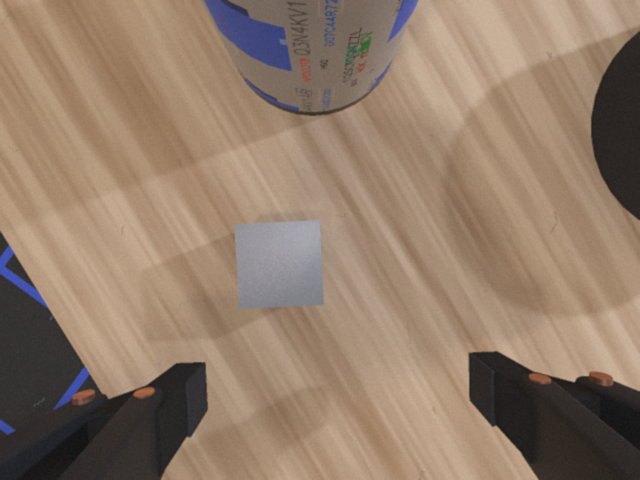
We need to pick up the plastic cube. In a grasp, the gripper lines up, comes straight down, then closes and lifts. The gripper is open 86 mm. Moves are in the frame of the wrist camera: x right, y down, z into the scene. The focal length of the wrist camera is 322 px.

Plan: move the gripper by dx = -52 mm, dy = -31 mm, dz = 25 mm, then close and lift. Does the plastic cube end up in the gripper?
No.

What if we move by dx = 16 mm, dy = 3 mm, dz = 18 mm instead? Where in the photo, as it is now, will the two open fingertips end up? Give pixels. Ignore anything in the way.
[265, 372] and [489, 364]

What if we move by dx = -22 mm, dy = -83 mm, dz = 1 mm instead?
[140, 134] and [399, 124]

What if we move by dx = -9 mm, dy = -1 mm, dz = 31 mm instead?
[212, 351] and [414, 344]

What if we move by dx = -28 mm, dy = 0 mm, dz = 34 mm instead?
[171, 350] and [368, 342]
